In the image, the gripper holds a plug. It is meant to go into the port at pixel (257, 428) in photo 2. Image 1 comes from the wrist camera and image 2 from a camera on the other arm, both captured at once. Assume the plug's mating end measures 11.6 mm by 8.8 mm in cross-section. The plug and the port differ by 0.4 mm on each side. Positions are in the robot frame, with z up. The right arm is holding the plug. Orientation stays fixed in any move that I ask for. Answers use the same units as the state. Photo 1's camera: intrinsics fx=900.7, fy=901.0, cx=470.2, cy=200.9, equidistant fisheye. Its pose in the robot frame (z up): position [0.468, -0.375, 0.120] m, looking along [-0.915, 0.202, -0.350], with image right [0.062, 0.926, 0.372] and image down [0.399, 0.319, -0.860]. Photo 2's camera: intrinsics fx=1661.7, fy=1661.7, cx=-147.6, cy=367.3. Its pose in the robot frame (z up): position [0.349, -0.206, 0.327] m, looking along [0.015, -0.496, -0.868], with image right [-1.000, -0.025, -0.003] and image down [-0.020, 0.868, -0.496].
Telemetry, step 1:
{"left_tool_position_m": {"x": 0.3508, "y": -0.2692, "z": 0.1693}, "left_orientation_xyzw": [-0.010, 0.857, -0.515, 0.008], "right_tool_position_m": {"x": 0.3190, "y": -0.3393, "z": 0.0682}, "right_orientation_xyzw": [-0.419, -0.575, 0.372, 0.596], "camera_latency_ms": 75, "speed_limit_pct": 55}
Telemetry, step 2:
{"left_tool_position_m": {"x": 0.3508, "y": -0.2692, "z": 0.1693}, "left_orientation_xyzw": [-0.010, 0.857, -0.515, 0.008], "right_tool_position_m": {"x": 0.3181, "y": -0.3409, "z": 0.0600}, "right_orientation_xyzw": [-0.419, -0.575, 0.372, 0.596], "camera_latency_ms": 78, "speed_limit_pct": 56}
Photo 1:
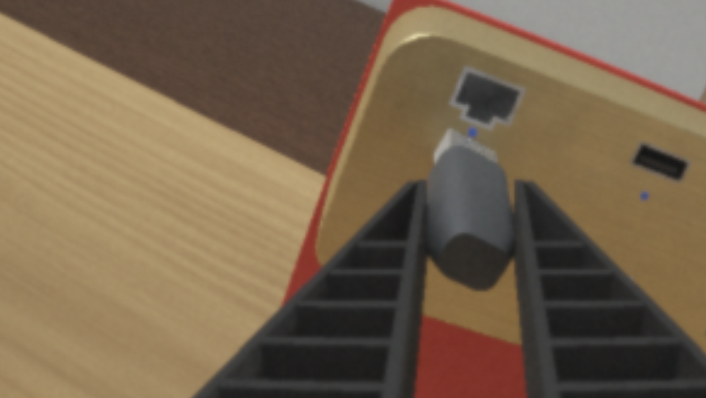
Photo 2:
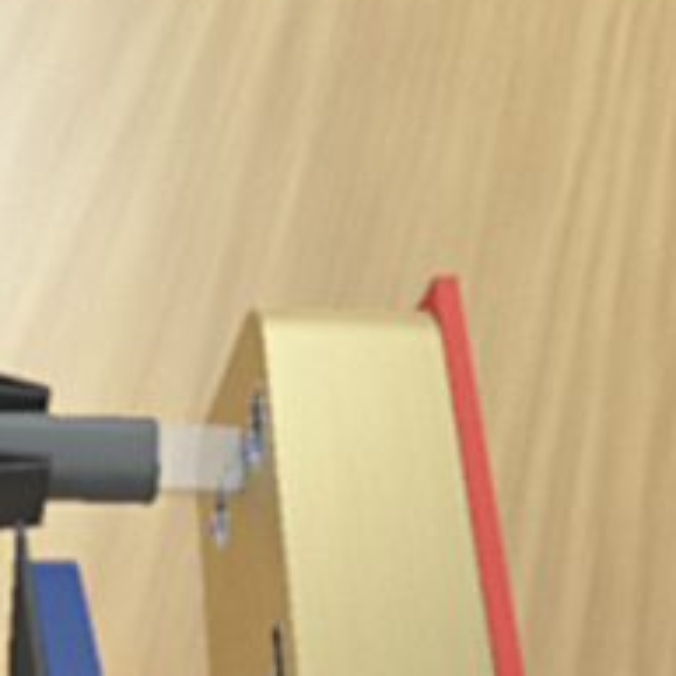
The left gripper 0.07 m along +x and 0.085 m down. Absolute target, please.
{"x": 0.4208, "y": -0.2692, "z": 0.0843}

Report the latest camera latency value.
78 ms
